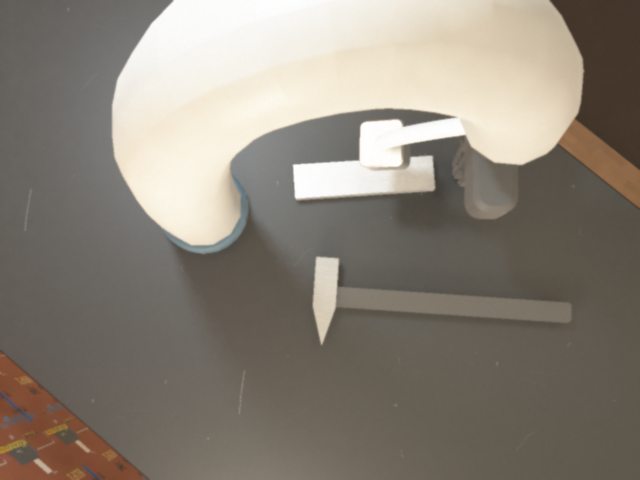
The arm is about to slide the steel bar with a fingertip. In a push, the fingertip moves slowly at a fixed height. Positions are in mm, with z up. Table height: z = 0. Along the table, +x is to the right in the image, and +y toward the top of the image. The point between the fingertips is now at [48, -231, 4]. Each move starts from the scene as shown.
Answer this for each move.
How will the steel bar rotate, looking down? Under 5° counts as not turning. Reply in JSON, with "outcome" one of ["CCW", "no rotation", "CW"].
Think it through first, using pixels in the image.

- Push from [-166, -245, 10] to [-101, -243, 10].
Center of mass: [363, 178]
Path: [252, 181] to [316, 178]
The line of the push goes through the center of mass.
That leaves almost no lever to turn it.
Answer: {"outcome": "no rotation"}

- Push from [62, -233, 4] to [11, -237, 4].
Center of mass: [363, 178]
Path: [477, 170] to [427, 174]
The line of the push goes through the center of mass.
That leaves almost no lever to turn it.
Answer: {"outcome": "no rotation"}

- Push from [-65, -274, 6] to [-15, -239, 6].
Center of mass: [363, 178]
Path: [352, 210] to [401, 176]
Looking along the push, its line passes 20 mm right of the center of mass.
Pushing on the right turns it counterclockwise.
Answer: {"outcome": "CCW"}
